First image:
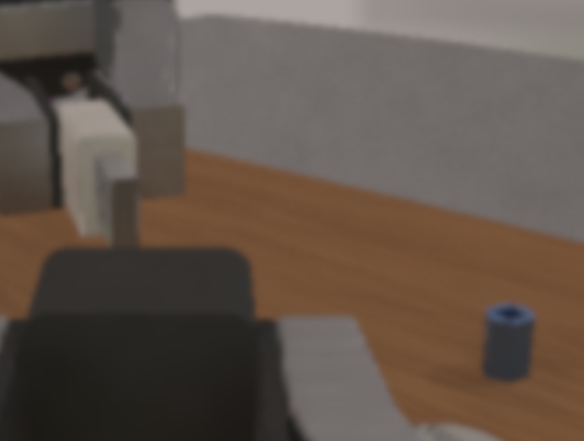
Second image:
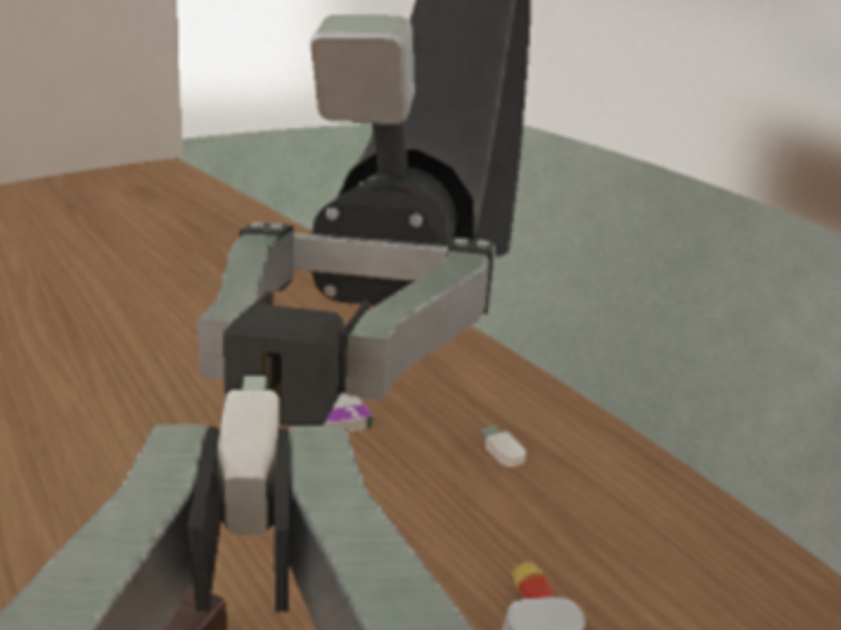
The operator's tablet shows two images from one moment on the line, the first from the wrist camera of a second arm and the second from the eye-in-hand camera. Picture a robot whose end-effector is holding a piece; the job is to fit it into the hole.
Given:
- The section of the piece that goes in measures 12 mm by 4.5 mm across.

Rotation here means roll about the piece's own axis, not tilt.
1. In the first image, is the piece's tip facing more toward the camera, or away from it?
toward
